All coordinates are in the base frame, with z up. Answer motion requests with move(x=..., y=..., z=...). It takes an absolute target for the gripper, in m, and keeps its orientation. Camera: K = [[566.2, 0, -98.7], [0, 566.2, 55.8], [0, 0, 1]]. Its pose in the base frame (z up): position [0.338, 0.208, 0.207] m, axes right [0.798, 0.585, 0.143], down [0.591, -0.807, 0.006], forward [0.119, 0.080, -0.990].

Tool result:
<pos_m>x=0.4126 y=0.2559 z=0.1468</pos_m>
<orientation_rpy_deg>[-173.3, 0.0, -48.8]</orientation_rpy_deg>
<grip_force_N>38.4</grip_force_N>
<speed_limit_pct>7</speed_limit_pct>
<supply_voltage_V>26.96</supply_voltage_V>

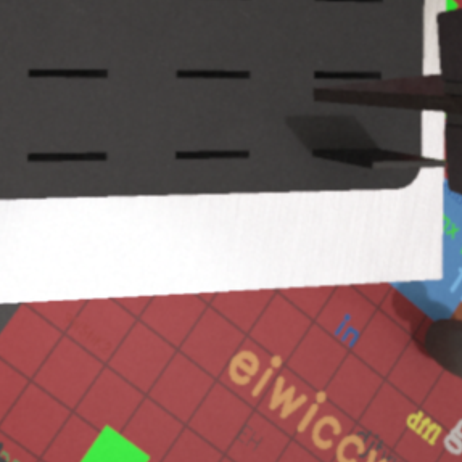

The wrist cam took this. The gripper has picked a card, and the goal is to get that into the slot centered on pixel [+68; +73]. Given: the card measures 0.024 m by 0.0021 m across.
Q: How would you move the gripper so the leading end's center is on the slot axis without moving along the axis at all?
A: move(x=0.3991, y=0.2455, z=0.1468)

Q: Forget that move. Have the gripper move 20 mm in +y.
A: move(x=0.4126, y=0.2759, z=0.1468)
